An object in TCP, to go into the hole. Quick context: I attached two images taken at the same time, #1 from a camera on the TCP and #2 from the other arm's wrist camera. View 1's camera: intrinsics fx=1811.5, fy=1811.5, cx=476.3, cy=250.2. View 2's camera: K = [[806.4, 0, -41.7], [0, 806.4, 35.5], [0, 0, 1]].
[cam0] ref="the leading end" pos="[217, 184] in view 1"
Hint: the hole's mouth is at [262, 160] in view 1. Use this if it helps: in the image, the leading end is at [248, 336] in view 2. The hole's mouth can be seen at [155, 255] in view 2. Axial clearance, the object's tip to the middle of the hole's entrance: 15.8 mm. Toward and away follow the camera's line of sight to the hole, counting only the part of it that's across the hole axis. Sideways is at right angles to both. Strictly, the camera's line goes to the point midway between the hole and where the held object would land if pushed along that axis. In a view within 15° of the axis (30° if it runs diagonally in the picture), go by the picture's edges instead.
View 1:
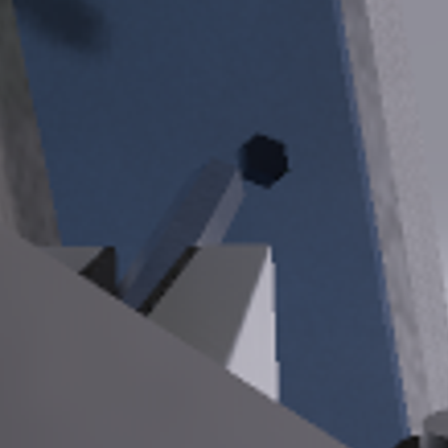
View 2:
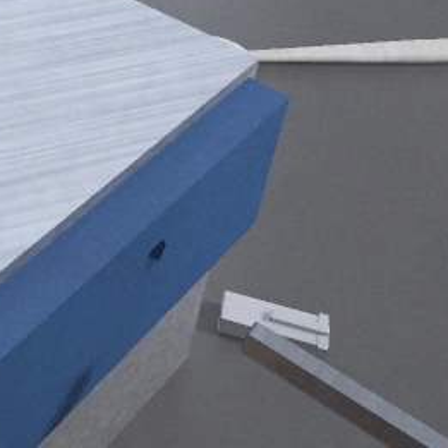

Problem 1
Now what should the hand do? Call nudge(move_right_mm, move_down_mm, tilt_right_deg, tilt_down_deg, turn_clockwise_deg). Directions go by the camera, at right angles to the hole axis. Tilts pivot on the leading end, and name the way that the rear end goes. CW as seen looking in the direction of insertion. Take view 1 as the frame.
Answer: nudge(1.8, 0.7, -1, -4, 0)
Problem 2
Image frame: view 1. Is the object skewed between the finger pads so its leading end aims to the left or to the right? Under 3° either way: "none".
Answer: none
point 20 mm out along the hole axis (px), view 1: [231, 201]
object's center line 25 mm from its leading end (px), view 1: [170, 266]
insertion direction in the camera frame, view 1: [0.02, -0.22, 0.98]
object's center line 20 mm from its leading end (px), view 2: [406, 436]
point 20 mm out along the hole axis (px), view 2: [284, 344]
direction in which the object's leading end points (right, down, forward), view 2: [-0.73, -0.38, 0.57]
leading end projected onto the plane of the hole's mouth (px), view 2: [149, 267]
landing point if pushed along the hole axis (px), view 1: [243, 154]
